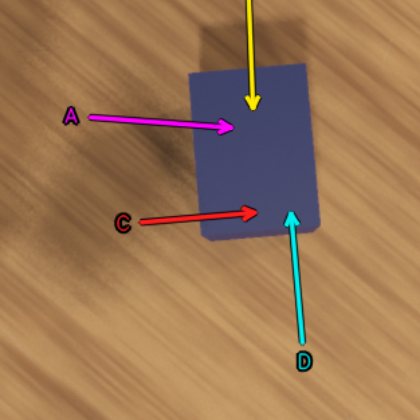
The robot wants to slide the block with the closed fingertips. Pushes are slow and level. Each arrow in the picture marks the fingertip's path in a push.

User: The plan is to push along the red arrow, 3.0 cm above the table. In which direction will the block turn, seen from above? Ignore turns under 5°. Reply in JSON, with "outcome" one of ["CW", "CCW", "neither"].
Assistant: {"outcome": "CCW"}

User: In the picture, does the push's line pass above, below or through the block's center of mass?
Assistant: Below it

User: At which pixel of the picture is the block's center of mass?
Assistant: [254, 158]

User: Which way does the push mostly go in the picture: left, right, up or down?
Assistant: right

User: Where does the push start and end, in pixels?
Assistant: From [141, 222] to [254, 212]
